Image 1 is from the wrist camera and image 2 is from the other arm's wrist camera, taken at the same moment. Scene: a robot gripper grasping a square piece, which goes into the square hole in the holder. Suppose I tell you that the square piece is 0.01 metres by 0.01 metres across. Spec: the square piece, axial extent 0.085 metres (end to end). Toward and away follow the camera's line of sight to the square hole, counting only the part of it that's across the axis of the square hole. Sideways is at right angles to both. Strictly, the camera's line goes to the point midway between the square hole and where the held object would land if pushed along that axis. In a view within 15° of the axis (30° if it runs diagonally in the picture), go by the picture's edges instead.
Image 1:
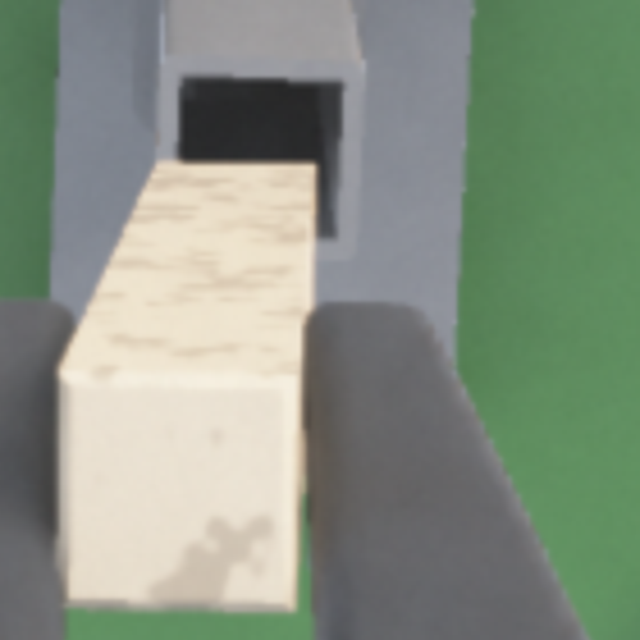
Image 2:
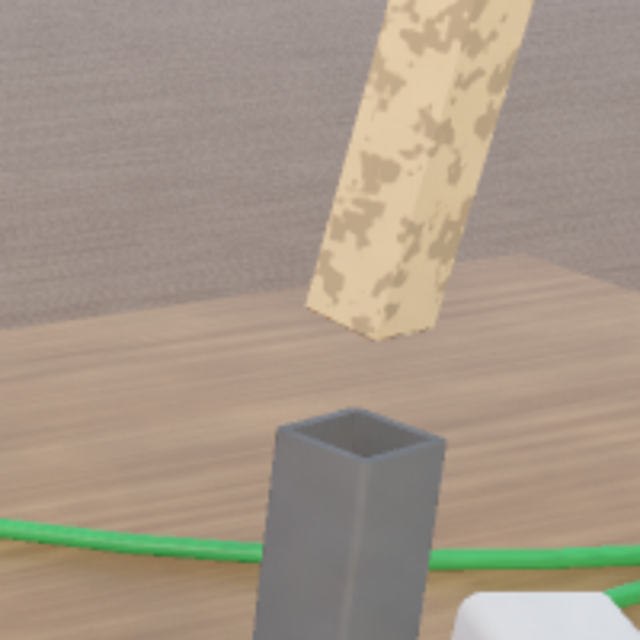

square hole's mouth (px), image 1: [258, 158]
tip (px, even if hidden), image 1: [235, 241]
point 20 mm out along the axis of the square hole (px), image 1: [264, 237]
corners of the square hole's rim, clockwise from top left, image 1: [179, 74], [344, 81], [336, 241], [173, 234]
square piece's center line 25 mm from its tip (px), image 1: [222, 296]
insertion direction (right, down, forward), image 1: [0.02, -0.13, 0.99]
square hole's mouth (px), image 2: [360, 434]
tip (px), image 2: [368, 320]
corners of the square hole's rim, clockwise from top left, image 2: [290, 429], [356, 411], [432, 439], [365, 458]
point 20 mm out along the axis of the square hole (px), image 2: [382, 265]
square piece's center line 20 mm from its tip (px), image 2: [416, 152]
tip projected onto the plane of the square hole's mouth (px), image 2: [354, 425]
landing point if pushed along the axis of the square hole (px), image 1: [233, 191]
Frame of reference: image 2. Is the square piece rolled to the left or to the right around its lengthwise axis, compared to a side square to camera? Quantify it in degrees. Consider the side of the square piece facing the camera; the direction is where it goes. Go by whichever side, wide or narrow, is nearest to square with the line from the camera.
left, 34 deg
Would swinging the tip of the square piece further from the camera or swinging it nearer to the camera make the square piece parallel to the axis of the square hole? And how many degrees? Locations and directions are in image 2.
nearer, 3 deg
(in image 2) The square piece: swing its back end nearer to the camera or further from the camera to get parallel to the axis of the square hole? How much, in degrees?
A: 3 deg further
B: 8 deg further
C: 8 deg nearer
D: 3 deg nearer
A
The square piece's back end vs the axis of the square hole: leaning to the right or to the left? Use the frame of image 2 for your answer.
right
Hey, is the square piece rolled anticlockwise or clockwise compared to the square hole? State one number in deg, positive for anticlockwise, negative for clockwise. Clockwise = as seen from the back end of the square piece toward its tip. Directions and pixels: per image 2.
+2
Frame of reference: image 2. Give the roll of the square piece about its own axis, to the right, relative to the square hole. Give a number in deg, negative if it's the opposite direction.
+2
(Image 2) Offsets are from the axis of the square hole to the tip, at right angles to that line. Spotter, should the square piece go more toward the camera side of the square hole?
Yes
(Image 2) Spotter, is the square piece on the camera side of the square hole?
No
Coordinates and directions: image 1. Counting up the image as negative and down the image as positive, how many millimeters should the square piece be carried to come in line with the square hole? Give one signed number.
-2.3 mm
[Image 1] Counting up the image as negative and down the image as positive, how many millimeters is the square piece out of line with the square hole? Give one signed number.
+2.3 mm
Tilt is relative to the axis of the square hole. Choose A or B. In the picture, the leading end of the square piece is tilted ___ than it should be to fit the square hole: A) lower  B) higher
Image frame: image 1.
A
